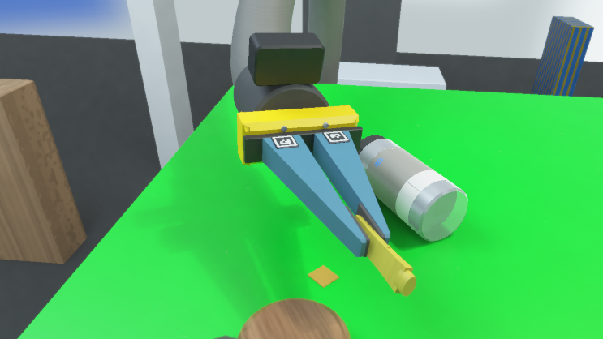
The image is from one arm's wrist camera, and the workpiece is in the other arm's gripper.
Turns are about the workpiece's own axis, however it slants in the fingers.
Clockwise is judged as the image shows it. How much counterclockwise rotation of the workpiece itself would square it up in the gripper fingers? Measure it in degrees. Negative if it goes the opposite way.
+19
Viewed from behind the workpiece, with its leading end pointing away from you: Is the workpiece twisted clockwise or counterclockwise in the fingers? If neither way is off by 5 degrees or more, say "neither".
counterclockwise
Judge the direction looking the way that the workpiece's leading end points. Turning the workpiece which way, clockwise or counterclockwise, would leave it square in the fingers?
clockwise
